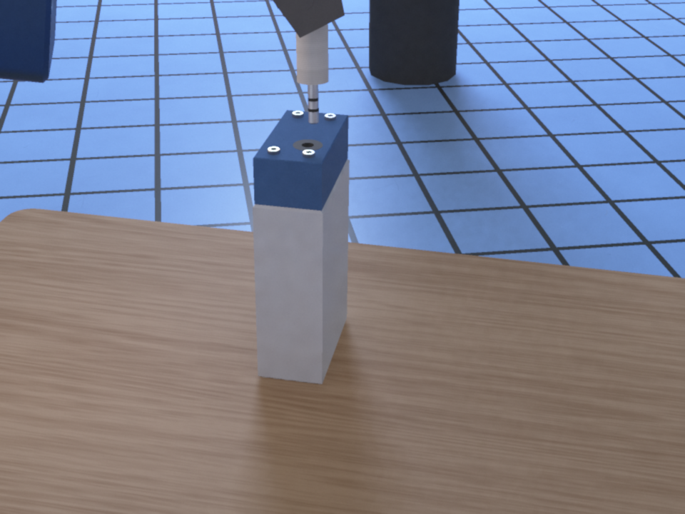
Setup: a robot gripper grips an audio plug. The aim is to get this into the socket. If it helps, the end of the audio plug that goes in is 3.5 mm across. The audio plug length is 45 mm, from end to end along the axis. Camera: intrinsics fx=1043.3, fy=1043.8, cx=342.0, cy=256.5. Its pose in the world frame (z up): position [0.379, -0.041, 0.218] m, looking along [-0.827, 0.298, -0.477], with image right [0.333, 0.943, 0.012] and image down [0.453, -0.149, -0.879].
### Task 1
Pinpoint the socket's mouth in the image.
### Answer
(307, 145)

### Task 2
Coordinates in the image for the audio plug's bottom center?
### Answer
(313, 123)

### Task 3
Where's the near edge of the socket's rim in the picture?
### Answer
(307, 147)

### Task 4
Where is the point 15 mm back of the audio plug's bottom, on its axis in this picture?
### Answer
(312, 78)

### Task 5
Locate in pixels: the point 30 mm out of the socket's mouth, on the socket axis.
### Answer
(307, 57)

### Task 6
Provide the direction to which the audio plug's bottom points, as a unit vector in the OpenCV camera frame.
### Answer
[0.01, 0.92, 0.39]

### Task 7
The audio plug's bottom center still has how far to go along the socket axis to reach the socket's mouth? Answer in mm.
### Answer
8 mm

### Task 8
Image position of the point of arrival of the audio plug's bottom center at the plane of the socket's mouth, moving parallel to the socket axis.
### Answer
(313, 144)

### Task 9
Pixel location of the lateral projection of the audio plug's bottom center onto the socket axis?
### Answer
(307, 123)

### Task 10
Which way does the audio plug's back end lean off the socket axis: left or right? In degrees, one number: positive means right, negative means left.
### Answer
-1

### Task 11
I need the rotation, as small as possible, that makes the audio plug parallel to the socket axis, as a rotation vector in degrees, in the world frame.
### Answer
[1, 5, 0]

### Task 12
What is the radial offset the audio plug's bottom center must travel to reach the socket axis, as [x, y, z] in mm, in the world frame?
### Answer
[-0.3, -1.9, 0.0]

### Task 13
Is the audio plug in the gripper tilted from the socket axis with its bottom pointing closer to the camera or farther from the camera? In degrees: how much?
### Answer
5° closer

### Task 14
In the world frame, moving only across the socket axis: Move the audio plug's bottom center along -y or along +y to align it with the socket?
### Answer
-y

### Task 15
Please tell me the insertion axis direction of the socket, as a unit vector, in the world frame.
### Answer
[0.00, 0.00, -1.00]

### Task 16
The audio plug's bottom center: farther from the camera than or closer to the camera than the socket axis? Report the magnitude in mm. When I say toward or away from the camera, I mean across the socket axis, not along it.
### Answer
0 mm

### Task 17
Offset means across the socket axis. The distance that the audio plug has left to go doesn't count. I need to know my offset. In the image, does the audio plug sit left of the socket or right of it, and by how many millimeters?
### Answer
Right of it, 2 mm
